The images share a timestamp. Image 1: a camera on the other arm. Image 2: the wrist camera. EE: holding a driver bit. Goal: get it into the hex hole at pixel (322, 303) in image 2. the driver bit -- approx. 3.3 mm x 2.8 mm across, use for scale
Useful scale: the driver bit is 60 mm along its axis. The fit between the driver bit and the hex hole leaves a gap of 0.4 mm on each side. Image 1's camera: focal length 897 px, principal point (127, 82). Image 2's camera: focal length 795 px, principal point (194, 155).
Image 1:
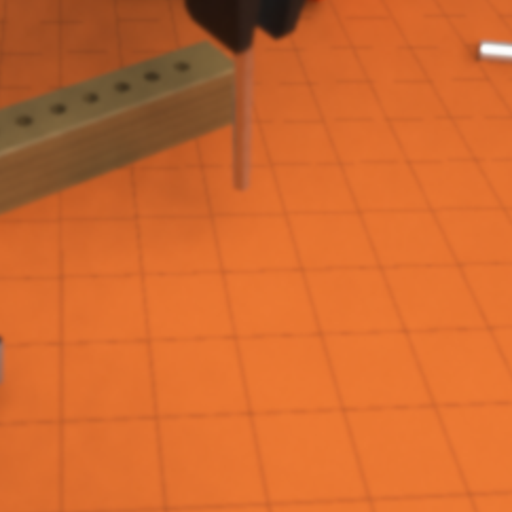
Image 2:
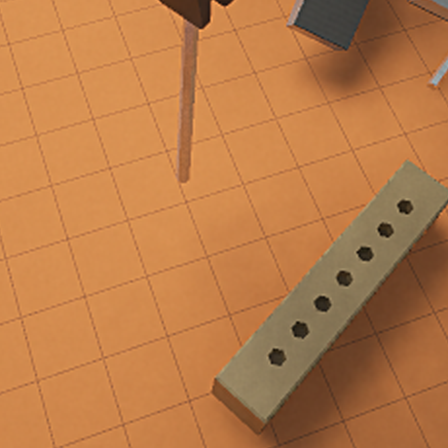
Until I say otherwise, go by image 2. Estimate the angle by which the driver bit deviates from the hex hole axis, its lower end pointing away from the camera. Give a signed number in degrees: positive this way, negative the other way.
-19
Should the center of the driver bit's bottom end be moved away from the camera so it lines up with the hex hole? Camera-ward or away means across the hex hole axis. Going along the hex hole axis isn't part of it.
no
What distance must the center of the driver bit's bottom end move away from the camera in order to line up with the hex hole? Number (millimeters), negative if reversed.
-19.9
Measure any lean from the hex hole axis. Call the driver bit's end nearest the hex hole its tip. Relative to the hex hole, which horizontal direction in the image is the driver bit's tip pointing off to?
Right
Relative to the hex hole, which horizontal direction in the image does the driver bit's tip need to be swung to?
Left
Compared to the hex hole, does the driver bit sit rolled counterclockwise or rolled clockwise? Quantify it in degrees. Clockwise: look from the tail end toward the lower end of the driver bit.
Hard to tell from this view: probably between 19° clockwise and 14° counterclockwise. I'd look again from closer, or from another side.
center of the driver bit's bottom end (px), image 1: (241, 184)
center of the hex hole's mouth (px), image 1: (121, 87)
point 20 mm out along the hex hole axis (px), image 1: (123, 8)
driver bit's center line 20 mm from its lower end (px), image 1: (242, 124)
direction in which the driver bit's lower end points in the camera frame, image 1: [0.09, 0.59, 0.80]
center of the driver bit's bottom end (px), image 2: (182, 179)
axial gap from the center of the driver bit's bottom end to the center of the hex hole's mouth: 4.0 mm
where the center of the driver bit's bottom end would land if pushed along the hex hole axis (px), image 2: (182, 186)
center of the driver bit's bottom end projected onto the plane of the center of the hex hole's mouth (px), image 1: (239, 200)
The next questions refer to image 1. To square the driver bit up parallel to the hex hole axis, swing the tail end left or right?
right
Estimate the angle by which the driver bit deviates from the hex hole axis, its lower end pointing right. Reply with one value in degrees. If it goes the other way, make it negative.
5
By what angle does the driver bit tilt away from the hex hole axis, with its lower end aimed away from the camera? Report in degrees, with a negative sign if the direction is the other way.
19
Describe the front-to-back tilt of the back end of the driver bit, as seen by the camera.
Leaning toward the camera
